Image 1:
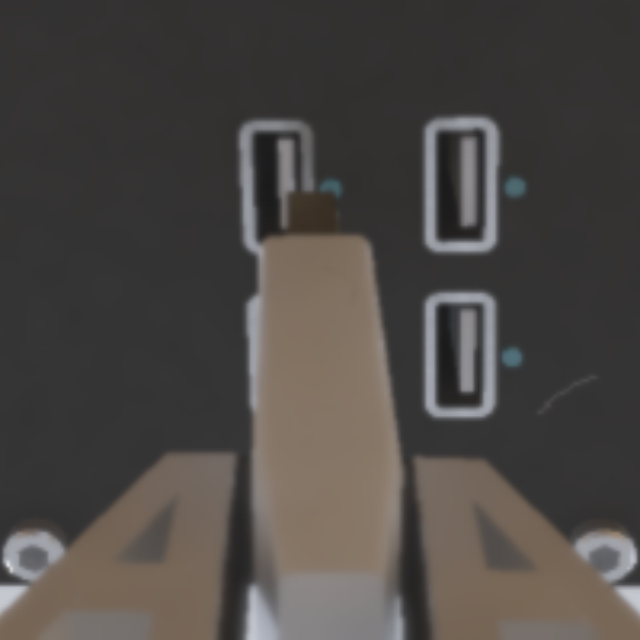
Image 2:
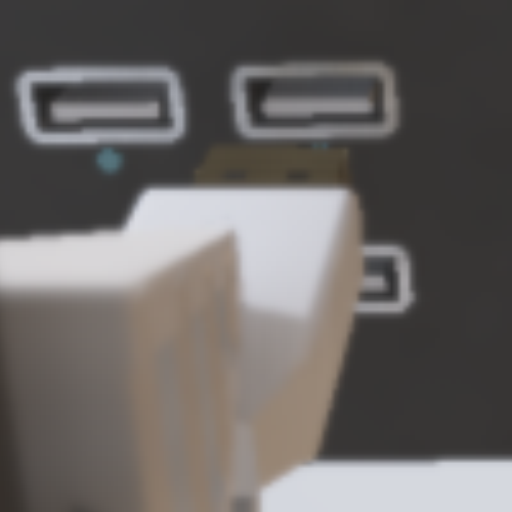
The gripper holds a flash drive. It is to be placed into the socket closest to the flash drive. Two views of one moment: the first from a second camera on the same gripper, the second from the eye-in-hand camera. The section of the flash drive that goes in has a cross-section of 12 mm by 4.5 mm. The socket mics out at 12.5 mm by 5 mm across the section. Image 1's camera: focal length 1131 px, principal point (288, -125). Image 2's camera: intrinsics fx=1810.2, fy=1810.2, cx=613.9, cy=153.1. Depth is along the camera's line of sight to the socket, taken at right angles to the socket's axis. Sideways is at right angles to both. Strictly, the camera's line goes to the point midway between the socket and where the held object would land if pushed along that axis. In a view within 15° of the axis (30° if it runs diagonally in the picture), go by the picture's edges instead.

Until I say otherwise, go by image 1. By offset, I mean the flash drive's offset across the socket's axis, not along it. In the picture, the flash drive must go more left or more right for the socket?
More left
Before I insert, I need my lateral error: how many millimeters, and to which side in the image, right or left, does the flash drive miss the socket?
3.5 mm, right
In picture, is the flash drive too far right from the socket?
Yes
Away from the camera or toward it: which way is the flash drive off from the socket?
away
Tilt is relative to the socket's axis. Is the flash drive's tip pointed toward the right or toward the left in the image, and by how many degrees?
Toward the left, 2°
